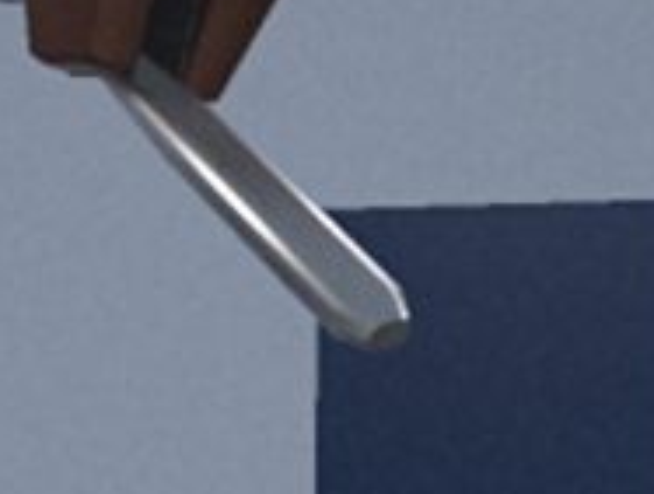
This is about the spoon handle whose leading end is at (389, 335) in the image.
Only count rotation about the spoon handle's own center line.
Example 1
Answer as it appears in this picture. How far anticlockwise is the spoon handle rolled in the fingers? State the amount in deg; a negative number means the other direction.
31
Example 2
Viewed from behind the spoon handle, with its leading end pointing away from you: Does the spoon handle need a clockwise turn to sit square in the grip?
No
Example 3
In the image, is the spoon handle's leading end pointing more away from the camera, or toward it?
Toward
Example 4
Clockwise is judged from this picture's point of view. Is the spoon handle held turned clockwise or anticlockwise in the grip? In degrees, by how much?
Anticlockwise, 31°
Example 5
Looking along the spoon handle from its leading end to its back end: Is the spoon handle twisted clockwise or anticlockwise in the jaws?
Anticlockwise
